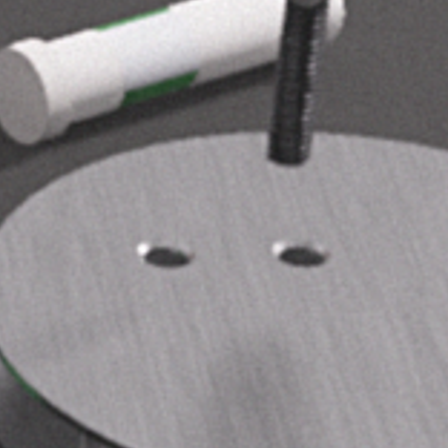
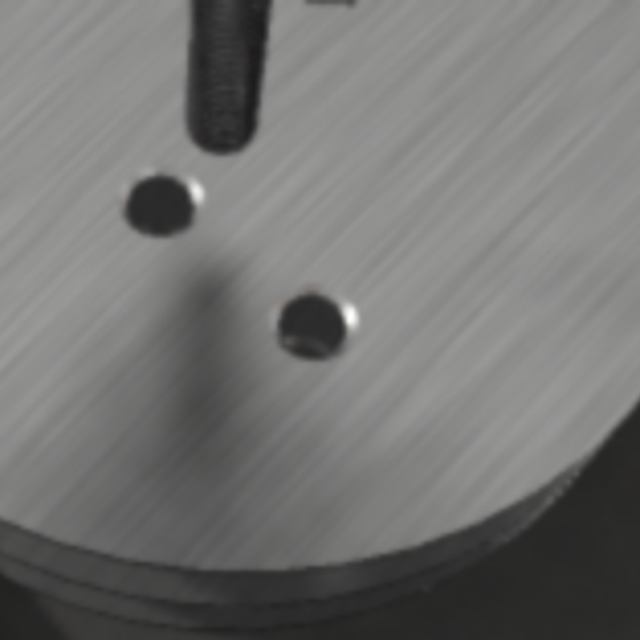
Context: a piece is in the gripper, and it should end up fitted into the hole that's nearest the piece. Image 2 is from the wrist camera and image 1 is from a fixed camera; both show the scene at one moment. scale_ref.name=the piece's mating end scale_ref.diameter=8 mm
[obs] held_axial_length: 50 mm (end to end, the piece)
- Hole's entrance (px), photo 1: (301, 253)
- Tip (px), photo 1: (287, 158)
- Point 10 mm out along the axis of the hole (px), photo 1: (308, 203)
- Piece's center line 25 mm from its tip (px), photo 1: (303, 27)
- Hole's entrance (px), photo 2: (161, 201)
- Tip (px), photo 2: (220, 126)
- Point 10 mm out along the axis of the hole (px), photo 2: (161, 162)
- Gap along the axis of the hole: 20.9 mm
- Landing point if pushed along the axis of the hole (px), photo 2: (213, 210)
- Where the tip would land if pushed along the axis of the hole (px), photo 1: (274, 262)
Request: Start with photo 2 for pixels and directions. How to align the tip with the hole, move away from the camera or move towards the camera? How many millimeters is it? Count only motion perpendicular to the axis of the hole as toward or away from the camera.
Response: Away, 0.8 mm
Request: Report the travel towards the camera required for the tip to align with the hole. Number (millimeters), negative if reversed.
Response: -0.8
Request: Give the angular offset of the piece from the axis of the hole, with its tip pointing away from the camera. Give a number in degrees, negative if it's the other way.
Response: 0
